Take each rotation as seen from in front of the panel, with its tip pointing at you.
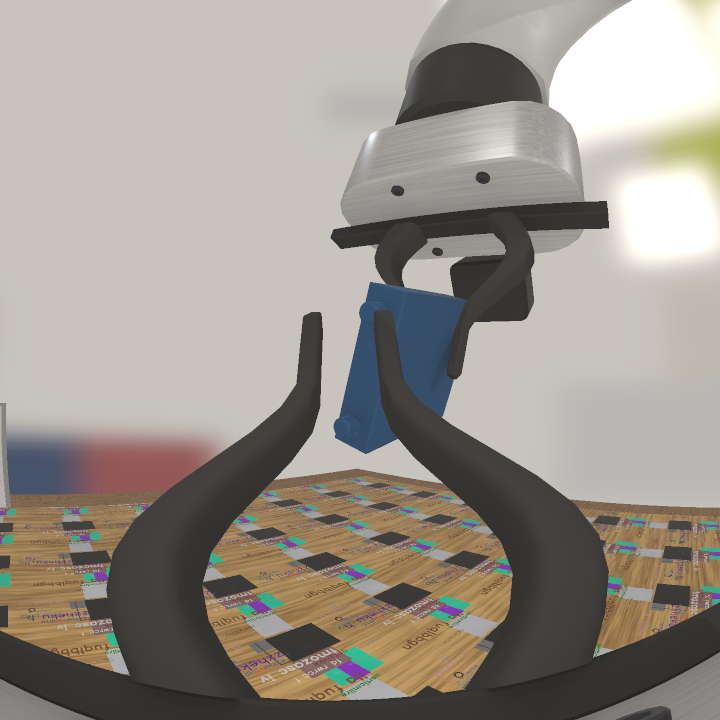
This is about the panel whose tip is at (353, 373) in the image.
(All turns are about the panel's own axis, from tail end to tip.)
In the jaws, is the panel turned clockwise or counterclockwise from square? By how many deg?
Clockwise, 16°
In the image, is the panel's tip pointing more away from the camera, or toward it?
Toward
